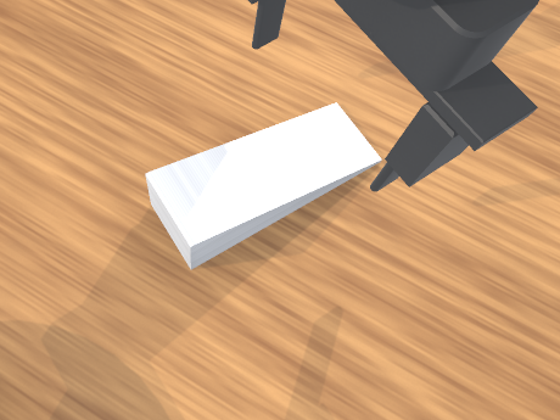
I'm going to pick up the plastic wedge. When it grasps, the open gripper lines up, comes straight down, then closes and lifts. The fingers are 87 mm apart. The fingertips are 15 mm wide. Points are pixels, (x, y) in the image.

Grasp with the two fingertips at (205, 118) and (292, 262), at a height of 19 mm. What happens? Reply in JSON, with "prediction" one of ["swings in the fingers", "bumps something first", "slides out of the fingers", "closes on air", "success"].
{"prediction": "success"}
